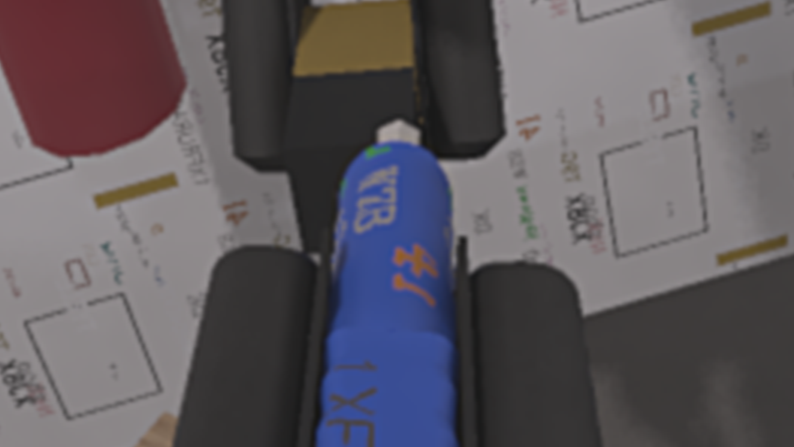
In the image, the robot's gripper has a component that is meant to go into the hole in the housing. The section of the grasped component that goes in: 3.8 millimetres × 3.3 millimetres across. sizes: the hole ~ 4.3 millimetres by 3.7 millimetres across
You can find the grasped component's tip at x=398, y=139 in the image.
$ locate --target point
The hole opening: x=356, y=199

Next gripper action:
Tilt the component's tail end 7° farther from the camera, pivoting on its leading end. Twist it 8° counterclockwise, as seen from its tail end. Move the component 0.003 m left and 0.007 m farther from the camera. Then guide it straight in.
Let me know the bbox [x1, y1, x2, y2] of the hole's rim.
[333, 180, 378, 218]
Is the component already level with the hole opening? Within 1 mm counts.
yes
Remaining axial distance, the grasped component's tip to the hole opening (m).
0.000 m
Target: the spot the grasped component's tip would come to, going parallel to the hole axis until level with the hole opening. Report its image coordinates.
x=398, y=136
